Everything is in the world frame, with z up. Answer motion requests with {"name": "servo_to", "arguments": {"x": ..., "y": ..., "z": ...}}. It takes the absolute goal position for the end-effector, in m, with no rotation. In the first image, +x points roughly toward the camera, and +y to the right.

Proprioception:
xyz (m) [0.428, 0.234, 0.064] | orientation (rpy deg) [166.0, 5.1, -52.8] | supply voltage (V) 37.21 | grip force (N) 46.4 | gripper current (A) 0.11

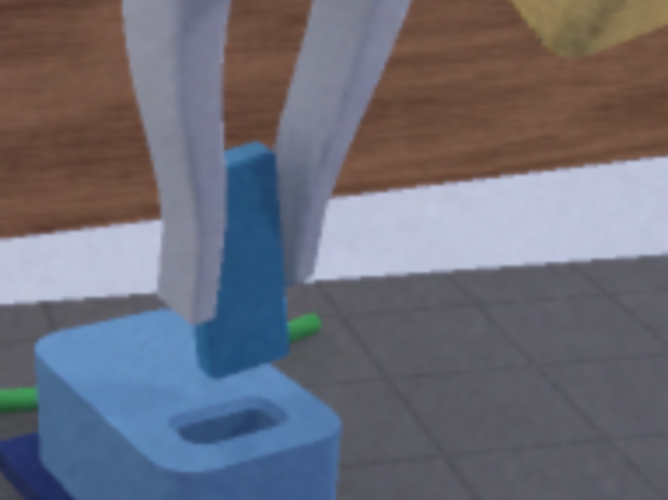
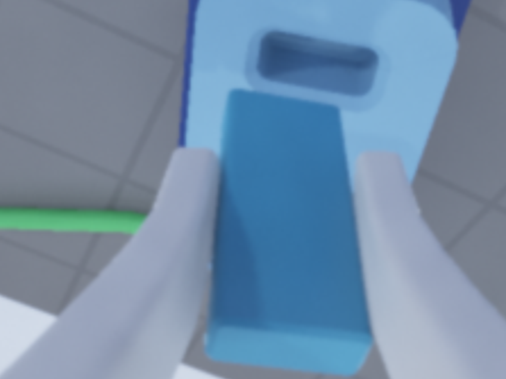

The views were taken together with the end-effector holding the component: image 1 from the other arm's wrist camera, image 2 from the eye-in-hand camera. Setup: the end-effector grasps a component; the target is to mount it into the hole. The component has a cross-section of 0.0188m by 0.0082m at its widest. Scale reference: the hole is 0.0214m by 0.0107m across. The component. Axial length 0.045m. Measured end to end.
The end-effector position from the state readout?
[0.428, 0.234, 0.064]

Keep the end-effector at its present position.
{"name": "servo_to", "arguments": {"x": 0.428, "y": 0.234, "z": 0.064}}
